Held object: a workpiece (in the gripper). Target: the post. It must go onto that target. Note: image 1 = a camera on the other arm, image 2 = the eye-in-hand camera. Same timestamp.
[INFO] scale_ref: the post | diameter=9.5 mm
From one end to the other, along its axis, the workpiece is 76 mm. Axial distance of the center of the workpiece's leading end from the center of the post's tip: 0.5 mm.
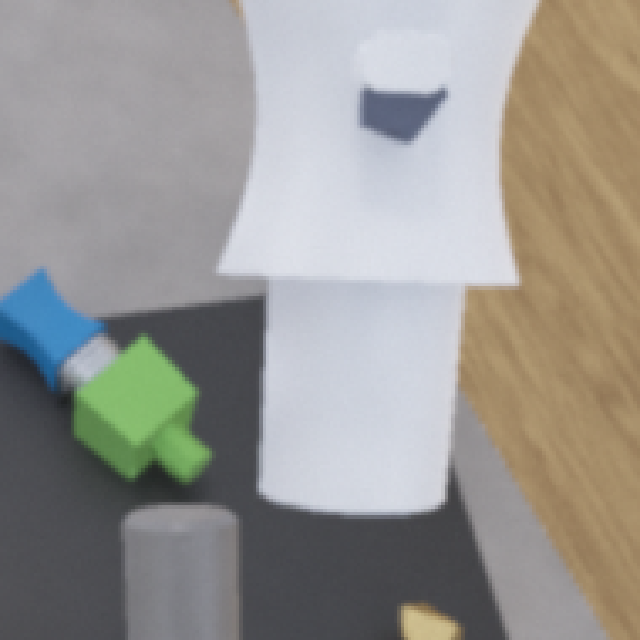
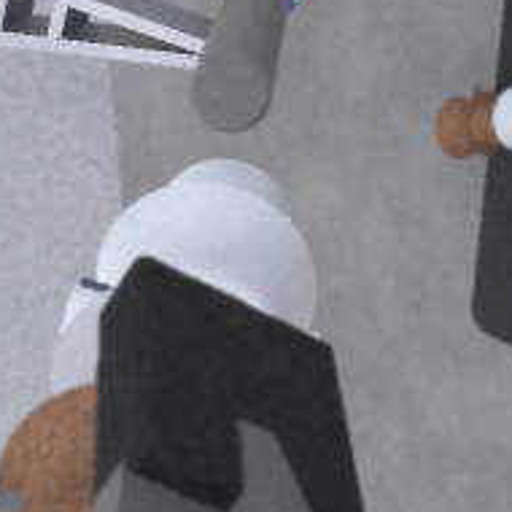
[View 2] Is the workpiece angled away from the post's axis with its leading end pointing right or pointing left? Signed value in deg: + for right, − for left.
+1
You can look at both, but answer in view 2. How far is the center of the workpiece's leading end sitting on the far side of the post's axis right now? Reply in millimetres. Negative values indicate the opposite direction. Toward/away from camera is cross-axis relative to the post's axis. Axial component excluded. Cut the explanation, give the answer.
+14.7
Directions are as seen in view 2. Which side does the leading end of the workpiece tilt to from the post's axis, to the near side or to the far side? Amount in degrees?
3° to the near side
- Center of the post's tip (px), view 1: (180, 512)
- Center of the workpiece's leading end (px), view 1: (351, 496)
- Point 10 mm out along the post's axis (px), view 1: (176, 388)
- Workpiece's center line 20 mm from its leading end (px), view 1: (368, 248)
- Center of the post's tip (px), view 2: (230, 94)
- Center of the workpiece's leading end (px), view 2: (224, 220)
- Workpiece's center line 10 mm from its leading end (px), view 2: (214, 256)
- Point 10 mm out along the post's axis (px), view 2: (222, 121)
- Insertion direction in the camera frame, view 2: [0.13, -0.52, 0.85]
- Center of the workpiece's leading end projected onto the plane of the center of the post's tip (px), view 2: (225, 218)
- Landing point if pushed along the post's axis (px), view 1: (350, 503)
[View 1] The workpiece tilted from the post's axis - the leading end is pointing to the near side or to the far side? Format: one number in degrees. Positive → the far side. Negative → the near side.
+1
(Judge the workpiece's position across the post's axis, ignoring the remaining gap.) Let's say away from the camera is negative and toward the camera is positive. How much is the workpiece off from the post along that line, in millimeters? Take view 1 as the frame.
-4.1 mm
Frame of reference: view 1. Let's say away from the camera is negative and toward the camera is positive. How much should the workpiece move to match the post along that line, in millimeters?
+4.1 mm
